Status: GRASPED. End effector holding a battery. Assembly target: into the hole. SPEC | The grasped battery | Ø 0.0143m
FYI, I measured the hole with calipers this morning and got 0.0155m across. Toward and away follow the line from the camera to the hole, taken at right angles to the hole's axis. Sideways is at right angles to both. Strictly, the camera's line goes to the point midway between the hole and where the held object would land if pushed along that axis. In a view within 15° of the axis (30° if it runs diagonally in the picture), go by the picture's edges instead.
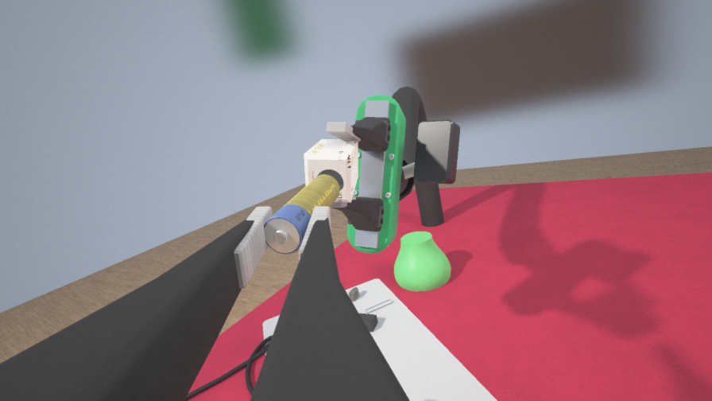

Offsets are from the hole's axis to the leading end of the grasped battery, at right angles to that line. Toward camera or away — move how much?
3 mm away from the camera.
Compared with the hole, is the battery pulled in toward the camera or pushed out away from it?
Pulled in
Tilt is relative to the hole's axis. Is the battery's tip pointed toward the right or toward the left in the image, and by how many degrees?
Toward the right, 6°
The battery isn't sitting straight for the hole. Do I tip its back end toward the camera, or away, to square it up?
Toward
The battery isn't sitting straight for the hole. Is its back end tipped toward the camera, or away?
Away
